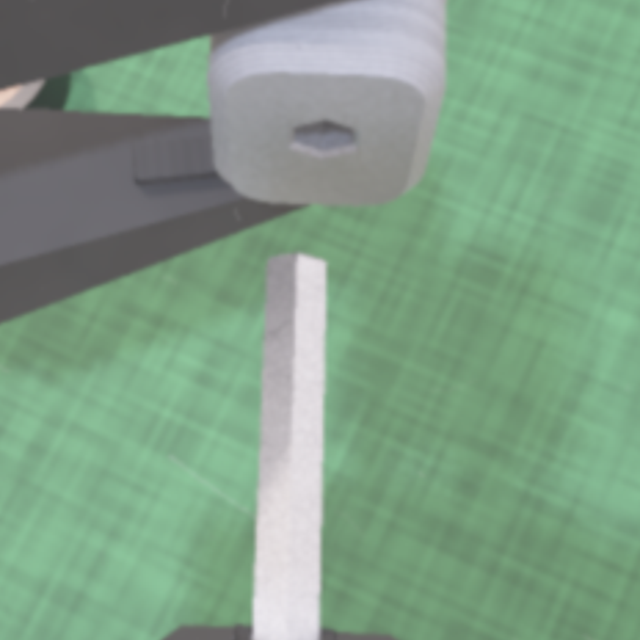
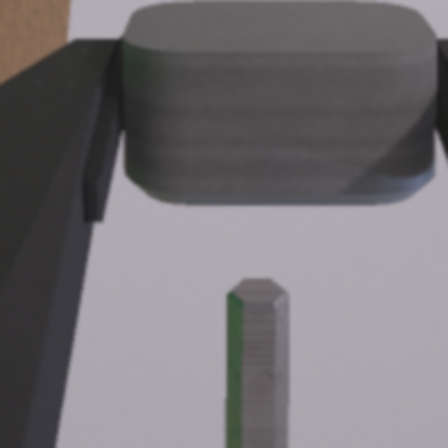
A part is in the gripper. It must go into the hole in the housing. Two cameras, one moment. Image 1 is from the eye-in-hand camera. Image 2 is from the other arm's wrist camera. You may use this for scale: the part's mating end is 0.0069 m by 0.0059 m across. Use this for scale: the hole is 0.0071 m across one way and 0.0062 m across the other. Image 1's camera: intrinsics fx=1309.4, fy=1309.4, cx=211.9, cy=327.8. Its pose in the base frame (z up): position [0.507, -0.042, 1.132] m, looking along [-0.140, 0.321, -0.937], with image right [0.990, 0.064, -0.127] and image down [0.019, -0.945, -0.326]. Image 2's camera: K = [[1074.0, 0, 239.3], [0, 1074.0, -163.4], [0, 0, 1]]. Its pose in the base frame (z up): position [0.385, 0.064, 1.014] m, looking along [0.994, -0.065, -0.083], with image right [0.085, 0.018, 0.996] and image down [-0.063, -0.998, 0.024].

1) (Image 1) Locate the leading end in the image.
(296, 263)
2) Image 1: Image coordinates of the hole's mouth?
(324, 139)
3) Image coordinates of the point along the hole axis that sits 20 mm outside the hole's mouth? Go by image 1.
(316, 322)
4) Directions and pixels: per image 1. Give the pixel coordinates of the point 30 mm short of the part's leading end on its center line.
(287, 557)
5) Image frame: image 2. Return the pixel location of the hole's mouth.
(289, 168)
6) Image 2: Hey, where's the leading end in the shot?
(258, 290)
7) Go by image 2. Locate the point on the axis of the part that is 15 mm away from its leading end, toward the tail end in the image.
(257, 423)
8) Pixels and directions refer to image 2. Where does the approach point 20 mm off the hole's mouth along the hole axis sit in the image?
(288, 347)
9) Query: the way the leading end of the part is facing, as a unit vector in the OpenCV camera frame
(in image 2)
[0.01, -1.00, -0.08]
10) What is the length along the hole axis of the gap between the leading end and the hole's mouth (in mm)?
12.5 mm
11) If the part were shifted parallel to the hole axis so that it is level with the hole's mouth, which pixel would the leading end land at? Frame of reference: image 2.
(258, 176)
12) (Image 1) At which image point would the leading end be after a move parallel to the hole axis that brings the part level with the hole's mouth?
(301, 154)
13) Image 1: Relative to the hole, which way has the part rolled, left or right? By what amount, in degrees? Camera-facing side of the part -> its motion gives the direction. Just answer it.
right, 1°
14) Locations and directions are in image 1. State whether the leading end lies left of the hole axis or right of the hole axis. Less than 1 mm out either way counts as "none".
left
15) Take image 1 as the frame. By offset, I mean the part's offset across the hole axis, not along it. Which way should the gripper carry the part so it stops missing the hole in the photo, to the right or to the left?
It should carry it to the right.
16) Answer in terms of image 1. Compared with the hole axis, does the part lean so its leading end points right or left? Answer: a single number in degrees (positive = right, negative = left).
-1
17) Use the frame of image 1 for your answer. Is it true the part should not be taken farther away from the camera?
Yes
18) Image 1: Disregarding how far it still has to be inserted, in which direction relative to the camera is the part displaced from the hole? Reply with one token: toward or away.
away
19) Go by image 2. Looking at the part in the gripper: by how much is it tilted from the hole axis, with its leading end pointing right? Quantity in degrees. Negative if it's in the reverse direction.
0
